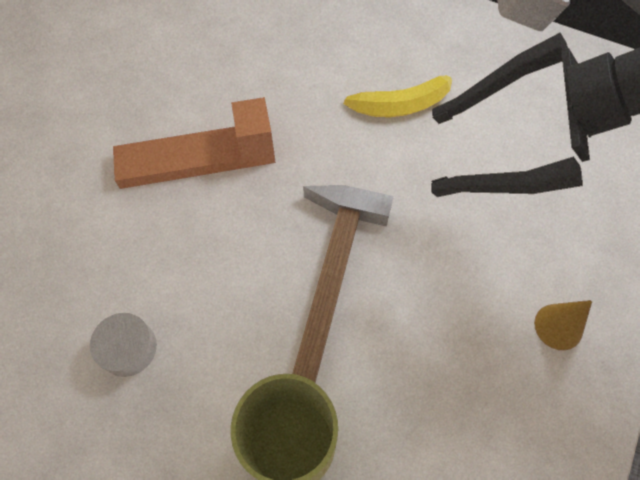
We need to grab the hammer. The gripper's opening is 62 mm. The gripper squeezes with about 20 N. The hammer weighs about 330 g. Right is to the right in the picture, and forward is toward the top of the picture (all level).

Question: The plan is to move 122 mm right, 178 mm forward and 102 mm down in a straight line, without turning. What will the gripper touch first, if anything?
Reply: Nothing
